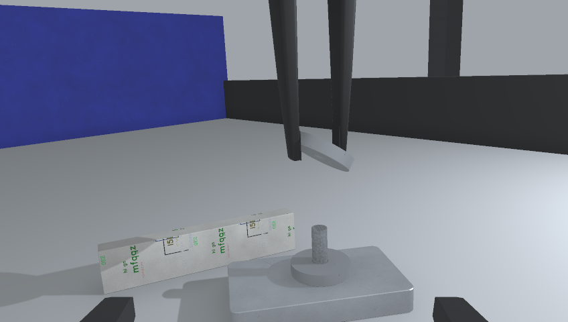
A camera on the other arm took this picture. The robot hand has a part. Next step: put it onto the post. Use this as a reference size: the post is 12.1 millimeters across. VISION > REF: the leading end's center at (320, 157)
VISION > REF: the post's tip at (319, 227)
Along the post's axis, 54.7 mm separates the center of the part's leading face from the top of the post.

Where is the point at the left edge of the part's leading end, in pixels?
(292, 144)
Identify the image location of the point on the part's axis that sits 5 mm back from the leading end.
(323, 151)
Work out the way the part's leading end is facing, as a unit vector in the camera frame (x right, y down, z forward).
[-0.45, 0.89, -0.09]
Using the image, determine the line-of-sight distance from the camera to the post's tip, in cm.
31.9 cm
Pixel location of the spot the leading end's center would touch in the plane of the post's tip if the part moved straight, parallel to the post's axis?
(322, 227)
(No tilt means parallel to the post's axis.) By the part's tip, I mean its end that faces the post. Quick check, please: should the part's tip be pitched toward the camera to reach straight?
No
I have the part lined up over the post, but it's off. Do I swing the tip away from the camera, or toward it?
Away from the camera.
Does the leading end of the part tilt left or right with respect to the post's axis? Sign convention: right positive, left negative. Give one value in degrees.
-27.8
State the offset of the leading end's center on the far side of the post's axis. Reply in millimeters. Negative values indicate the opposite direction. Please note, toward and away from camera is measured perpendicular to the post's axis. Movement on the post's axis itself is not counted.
0.9
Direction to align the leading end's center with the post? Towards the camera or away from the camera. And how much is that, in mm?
Towards, 0.9 mm
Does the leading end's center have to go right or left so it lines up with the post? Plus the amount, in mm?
Left, 2.4 mm
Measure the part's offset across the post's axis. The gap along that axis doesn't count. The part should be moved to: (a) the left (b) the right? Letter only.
a
